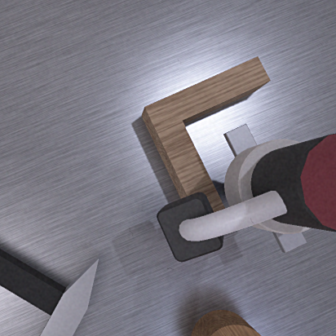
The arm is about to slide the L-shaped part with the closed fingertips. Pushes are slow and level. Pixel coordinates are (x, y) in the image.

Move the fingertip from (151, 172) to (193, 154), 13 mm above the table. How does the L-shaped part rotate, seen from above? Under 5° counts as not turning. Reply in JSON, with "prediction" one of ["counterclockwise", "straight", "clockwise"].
{"prediction": "counterclockwise"}

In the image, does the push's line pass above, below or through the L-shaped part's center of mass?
Below it
